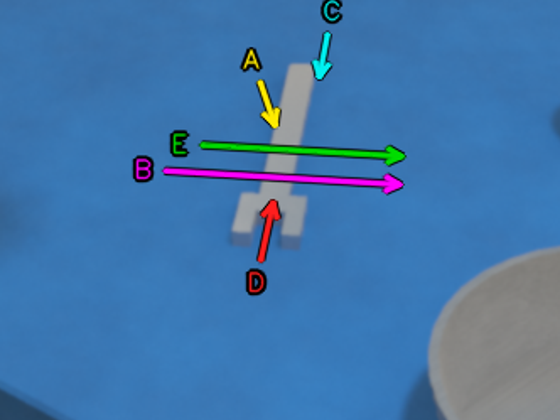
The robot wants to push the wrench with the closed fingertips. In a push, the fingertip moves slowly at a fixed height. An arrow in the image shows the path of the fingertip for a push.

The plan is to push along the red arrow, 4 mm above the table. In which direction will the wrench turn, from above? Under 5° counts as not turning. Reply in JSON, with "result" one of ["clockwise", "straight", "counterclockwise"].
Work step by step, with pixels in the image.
The push goes from [260, 260] to [273, 202].
In the image, it goes mostly up.
The center of mass is at [284, 154].
The push's line passes through the center of mass.
Pushing up, through the center of mass, slides it with almost no turn.
Answer: {"result": "straight"}
